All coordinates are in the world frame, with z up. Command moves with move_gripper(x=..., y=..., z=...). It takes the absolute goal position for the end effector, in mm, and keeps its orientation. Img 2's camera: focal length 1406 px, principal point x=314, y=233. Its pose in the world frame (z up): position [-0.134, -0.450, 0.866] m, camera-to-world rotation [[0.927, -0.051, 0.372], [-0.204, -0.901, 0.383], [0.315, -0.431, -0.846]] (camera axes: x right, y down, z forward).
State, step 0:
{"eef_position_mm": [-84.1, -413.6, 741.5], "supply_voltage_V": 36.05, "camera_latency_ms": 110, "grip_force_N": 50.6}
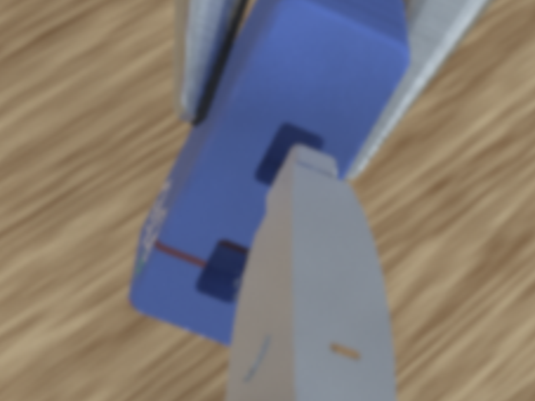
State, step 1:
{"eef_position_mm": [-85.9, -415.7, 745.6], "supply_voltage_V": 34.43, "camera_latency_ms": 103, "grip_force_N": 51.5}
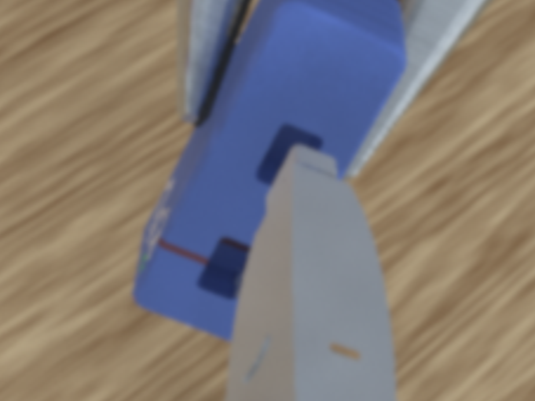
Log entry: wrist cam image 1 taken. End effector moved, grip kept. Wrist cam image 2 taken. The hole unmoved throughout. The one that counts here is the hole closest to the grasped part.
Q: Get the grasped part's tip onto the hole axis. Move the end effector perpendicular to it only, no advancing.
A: move_gripper(x=-86.8, y=-417.5, z=741.9)

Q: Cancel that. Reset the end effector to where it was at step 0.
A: move_gripper(x=-84.1, y=-413.6, z=741.5)

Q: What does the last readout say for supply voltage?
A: 34.43 V
